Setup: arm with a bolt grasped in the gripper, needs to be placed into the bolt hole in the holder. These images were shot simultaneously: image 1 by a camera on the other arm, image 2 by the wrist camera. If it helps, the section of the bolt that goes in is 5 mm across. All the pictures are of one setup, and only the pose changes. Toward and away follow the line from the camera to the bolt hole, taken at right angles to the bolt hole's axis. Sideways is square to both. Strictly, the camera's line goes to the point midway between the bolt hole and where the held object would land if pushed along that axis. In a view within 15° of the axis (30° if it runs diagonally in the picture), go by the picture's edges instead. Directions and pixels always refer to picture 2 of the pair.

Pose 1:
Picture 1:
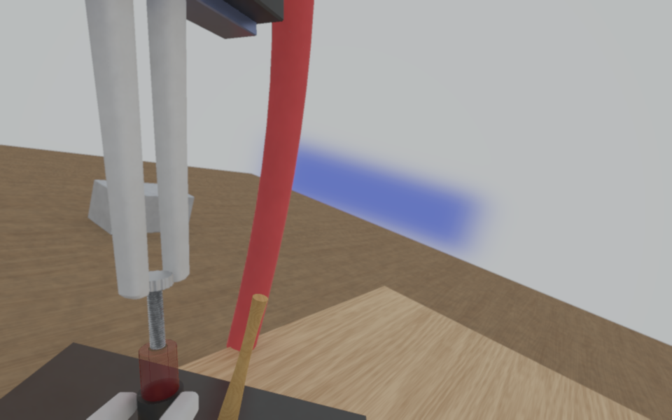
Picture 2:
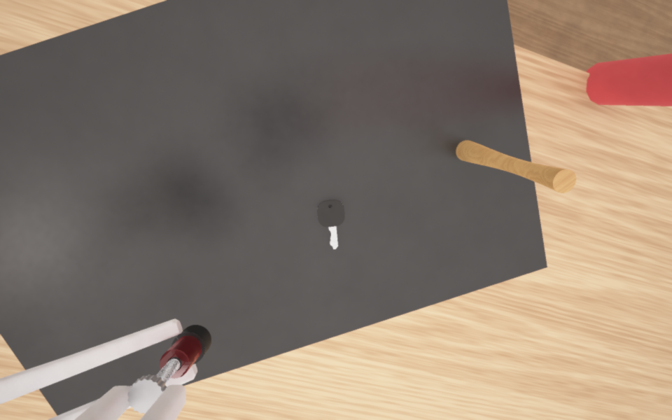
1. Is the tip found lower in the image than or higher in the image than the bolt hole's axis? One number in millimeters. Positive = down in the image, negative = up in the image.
0.0
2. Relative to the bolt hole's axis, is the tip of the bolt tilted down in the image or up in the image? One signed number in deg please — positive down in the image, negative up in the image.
0
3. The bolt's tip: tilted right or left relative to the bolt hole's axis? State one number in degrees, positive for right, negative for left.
0
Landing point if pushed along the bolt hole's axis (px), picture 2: [174, 364]
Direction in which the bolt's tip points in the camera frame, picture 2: [-0.05, -0.02, 1.00]

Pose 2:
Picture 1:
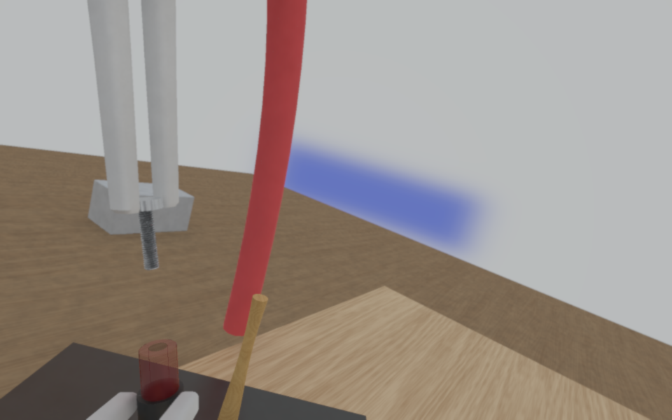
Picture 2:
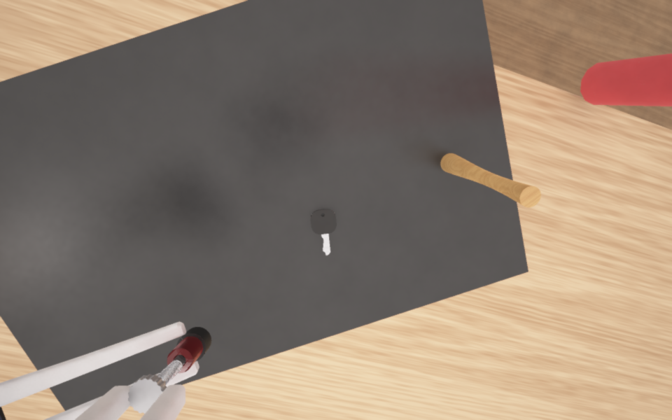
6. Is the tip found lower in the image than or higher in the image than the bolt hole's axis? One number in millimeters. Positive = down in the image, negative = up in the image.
-8.4
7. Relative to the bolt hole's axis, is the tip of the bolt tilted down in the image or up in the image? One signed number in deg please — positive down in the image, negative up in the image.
+2
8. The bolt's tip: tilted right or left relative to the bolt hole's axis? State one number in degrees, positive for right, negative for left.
+2
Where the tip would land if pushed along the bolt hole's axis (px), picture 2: [196, 343]
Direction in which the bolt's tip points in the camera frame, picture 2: [-0.01, 0.01, 1.00]

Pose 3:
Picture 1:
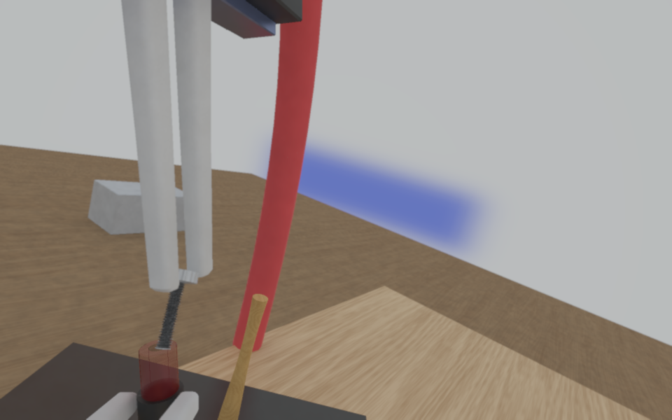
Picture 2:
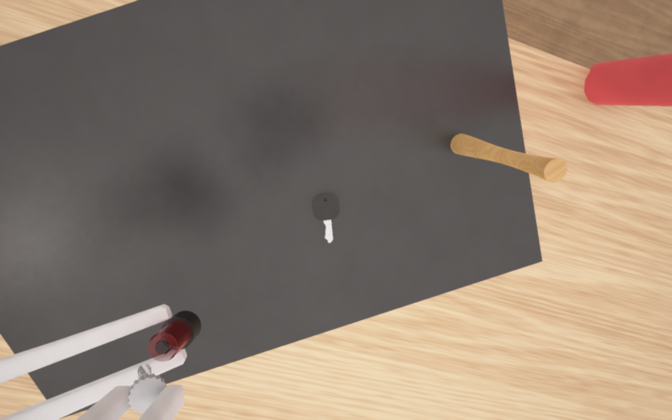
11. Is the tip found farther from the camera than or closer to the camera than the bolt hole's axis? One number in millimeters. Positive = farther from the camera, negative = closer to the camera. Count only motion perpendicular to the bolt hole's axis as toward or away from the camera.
+9.4
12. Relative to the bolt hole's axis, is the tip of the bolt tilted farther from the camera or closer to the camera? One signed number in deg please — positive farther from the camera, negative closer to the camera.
+22
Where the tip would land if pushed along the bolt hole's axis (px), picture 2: [148, 366]
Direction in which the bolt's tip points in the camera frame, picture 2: [-0.50, 0.03, 0.87]

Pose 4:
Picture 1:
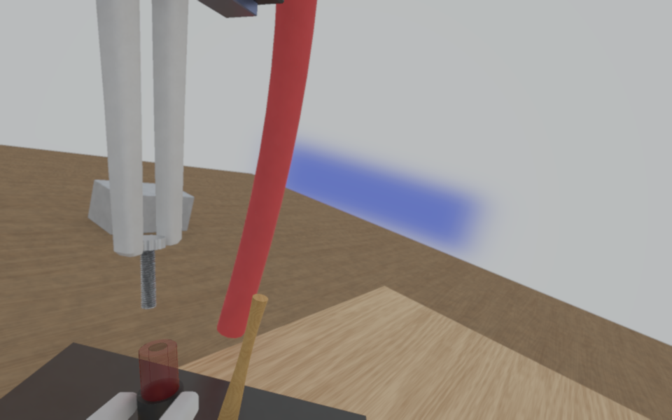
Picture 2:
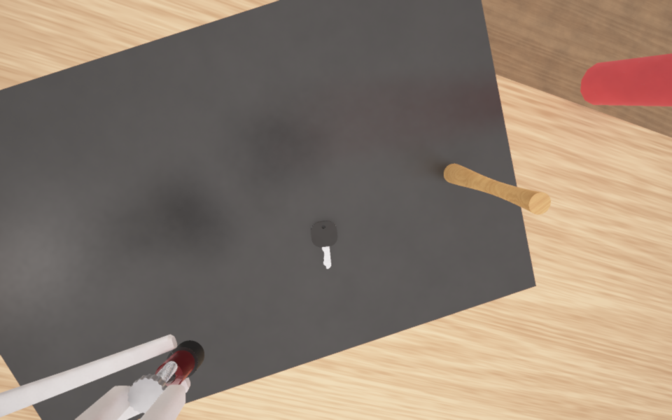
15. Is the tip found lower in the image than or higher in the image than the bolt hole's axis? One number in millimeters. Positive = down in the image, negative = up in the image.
-8.4
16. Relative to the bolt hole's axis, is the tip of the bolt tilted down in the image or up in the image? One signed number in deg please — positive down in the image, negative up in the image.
0
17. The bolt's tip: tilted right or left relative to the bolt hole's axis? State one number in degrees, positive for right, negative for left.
-3
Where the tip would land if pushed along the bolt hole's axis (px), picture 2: [181, 357]
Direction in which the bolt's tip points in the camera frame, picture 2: [-0.10, 0.03, 0.99]

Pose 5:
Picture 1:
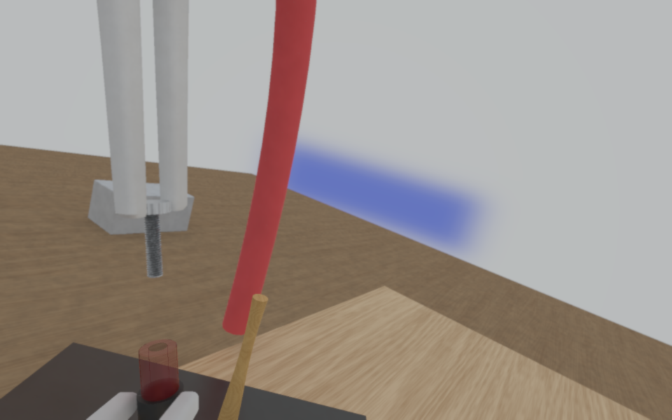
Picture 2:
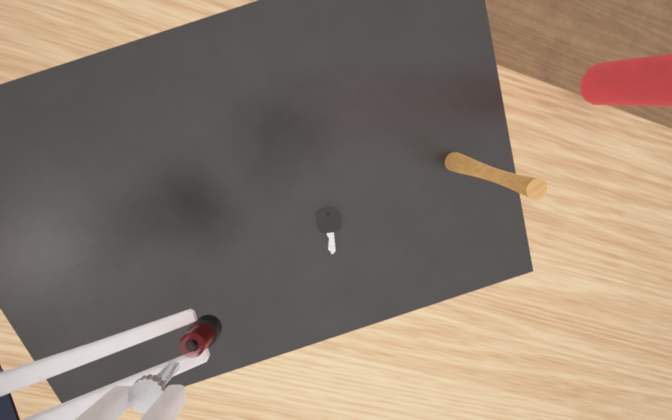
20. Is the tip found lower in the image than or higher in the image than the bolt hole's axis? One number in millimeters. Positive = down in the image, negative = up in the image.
-0.5
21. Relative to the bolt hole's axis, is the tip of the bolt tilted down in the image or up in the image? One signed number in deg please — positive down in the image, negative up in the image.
0
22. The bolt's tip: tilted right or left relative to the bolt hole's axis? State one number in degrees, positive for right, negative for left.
0
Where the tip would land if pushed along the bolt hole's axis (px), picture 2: [194, 344]
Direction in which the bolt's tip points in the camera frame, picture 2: [-0.05, 0.01, 1.00]

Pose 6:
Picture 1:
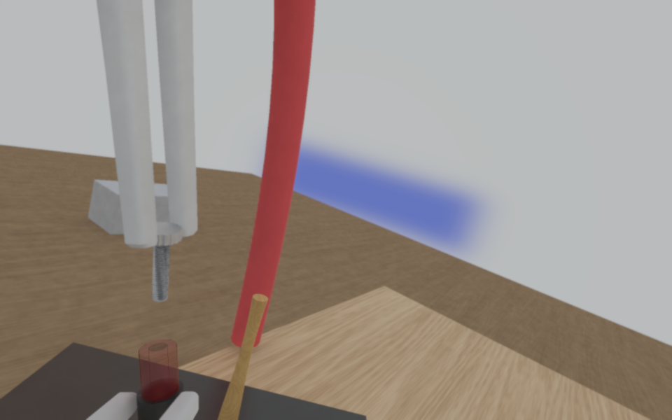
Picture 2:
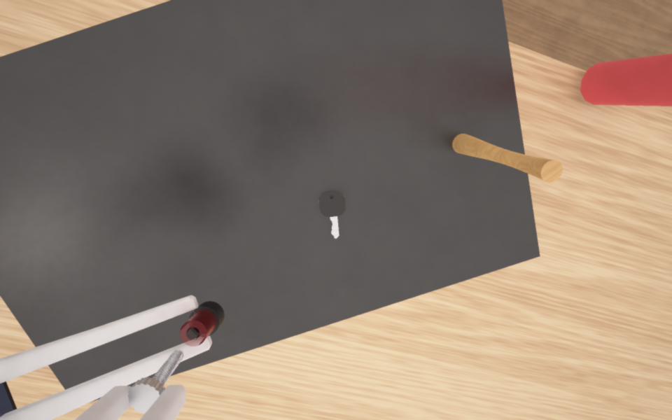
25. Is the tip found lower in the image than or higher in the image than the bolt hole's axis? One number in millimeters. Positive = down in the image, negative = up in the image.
+2.0
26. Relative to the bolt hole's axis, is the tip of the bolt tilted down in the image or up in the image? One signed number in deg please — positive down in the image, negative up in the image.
-11
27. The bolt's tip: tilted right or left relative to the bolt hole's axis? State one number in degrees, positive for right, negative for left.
+5
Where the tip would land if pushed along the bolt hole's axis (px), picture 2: [193, 338]
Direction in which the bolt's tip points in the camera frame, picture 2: [0.04, -0.22, 0.98]
